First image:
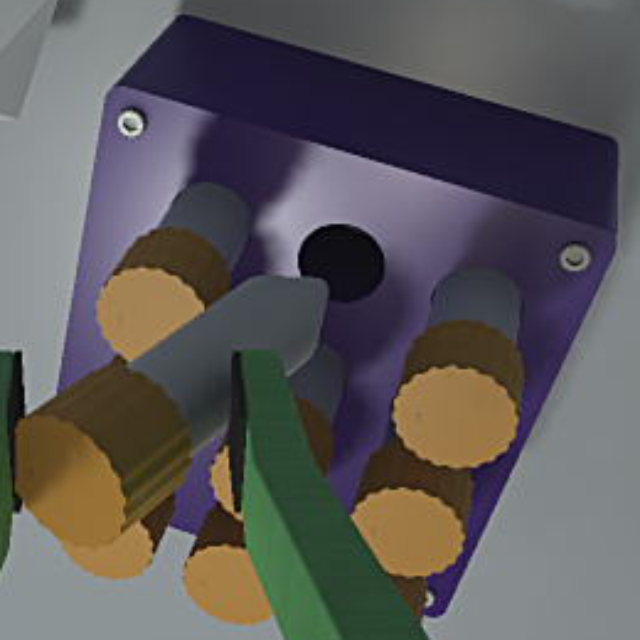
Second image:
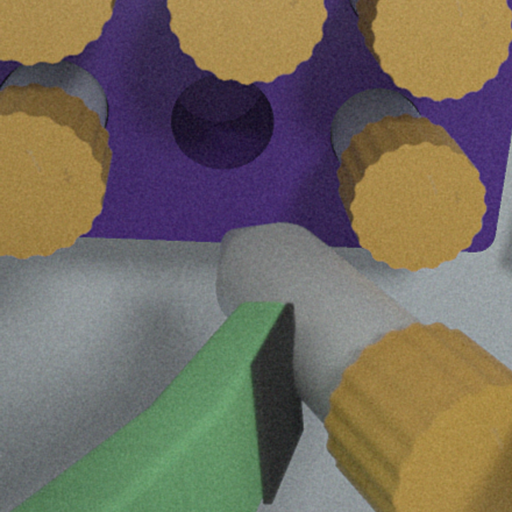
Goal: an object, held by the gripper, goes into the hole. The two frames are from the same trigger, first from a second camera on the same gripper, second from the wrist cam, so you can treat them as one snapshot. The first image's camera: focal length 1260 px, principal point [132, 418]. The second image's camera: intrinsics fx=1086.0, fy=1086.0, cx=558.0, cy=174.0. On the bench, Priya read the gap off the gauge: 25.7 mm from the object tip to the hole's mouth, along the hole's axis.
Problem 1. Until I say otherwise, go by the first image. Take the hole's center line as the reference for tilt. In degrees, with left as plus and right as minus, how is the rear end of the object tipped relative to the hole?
+18°

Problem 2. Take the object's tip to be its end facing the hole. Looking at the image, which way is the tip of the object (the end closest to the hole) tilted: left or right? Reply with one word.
right

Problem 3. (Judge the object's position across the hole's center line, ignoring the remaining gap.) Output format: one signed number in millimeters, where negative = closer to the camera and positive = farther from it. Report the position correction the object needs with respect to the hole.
8.9

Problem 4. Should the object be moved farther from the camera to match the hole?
Yes
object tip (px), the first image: [318, 288]
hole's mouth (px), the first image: [341, 263]
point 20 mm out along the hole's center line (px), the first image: [318, 321]
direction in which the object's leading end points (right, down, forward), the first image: [0.59, -0.44, 0.68]
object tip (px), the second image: [234, 241]
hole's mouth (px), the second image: [223, 122]
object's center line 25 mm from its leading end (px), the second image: [313, 316]
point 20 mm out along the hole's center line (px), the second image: [228, 163]
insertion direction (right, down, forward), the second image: [-0.31, -0.32, 0.90]
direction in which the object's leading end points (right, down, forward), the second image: [-0.59, -0.30, 0.75]
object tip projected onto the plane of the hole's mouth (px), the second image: [227, 179]
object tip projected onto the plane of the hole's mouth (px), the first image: [348, 215]
